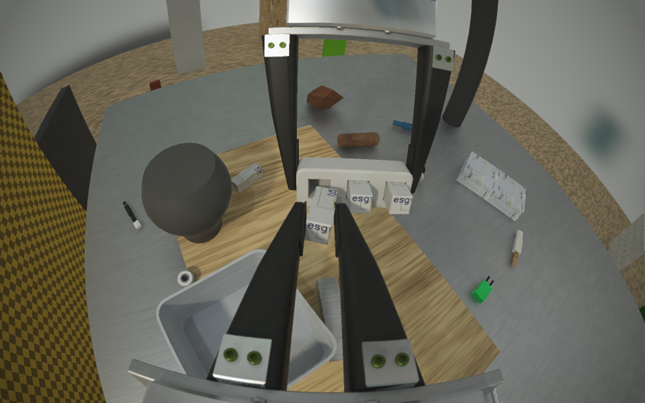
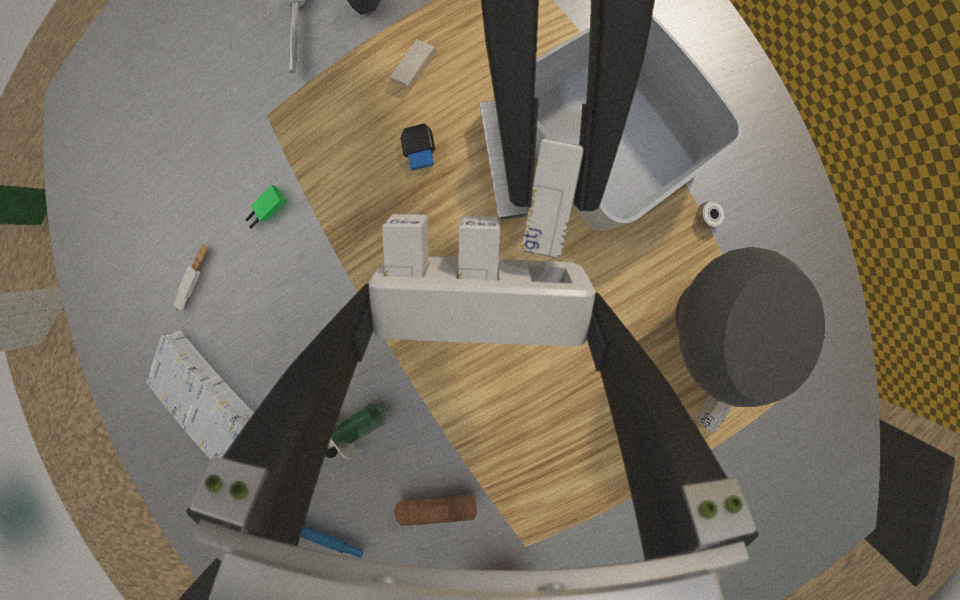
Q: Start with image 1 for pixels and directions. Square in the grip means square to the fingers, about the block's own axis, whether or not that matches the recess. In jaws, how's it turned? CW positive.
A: +8°
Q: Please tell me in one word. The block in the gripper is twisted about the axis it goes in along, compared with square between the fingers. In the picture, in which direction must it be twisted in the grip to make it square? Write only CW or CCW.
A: CCW
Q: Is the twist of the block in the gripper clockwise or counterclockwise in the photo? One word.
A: clockwise
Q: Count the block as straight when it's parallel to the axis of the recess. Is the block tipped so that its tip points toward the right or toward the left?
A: Its tip points toward the right.
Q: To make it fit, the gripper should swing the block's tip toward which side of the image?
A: Left
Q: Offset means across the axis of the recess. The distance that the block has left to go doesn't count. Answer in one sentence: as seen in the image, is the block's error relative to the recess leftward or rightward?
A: Its error is rightward.
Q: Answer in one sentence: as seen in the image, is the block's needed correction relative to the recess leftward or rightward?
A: Its needed correction is leftward.
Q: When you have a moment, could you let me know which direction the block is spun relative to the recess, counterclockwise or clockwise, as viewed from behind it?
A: Clockwise
